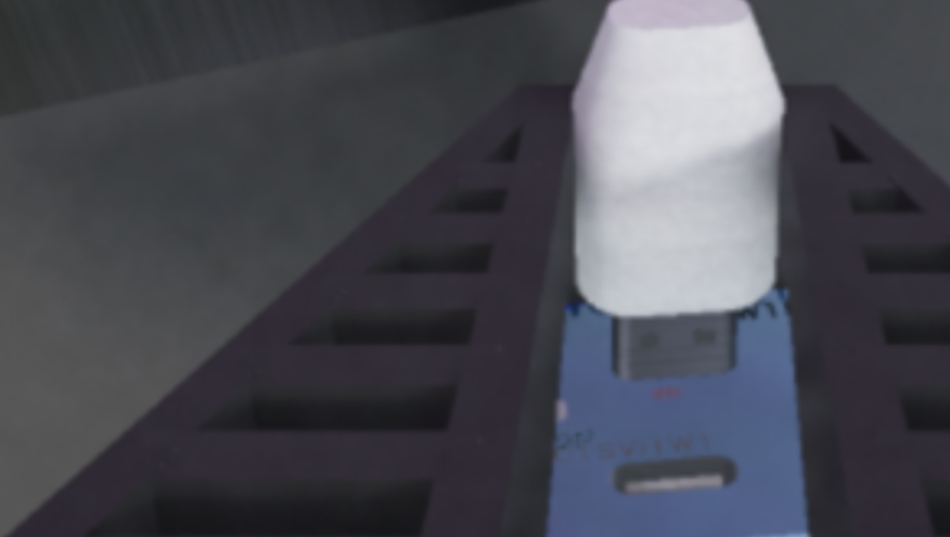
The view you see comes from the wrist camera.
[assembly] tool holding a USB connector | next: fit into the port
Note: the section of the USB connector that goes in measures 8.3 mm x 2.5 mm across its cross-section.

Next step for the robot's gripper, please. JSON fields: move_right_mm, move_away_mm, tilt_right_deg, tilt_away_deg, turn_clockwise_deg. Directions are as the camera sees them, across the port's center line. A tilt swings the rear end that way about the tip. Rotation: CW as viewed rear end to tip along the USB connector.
{"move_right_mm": 0.0, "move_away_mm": 0.0, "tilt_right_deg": -1, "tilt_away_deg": 0, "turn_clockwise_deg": 0}
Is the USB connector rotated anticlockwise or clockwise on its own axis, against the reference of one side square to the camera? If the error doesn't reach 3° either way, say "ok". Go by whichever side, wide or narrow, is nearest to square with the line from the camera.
Anticlockwise
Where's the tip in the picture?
(674, 367)
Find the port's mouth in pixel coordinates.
(674, 474)
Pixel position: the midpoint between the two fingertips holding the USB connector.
(677, 114)
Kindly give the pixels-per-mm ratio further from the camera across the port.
10.2
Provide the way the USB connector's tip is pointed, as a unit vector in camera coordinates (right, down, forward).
[-0.01, 0.89, 0.46]
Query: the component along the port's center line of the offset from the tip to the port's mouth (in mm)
9.3
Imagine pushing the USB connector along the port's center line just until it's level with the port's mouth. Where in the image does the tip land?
(674, 475)
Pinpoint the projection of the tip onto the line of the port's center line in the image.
(674, 367)
